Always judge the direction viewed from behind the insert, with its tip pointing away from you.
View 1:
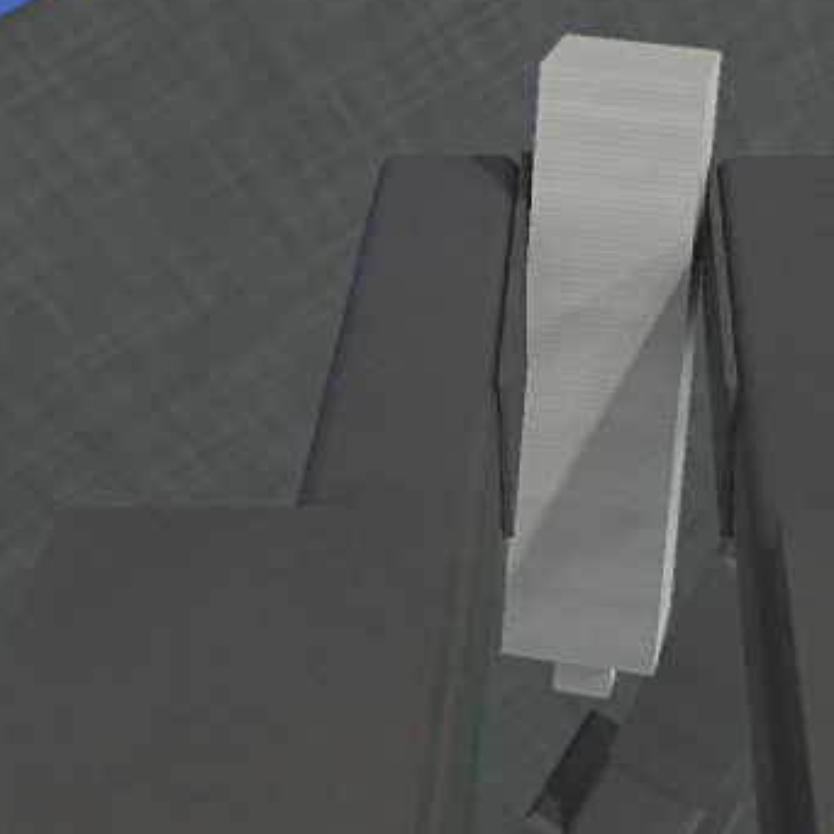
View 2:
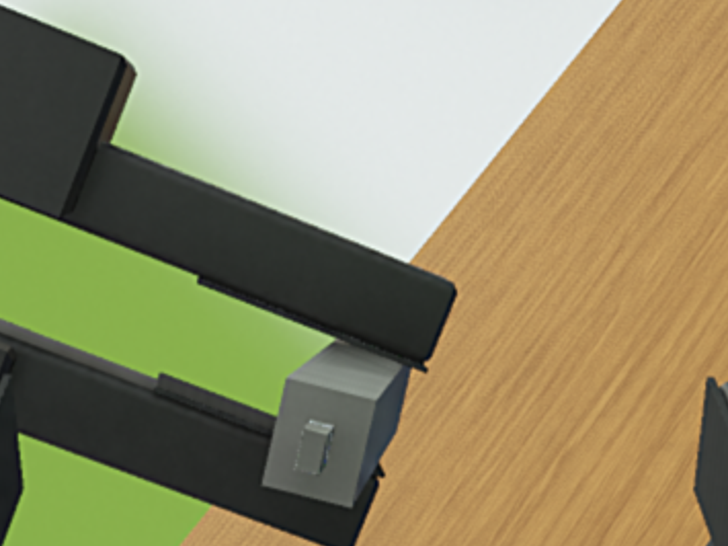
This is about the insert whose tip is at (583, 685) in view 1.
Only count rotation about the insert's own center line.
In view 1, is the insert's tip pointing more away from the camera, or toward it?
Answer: Away
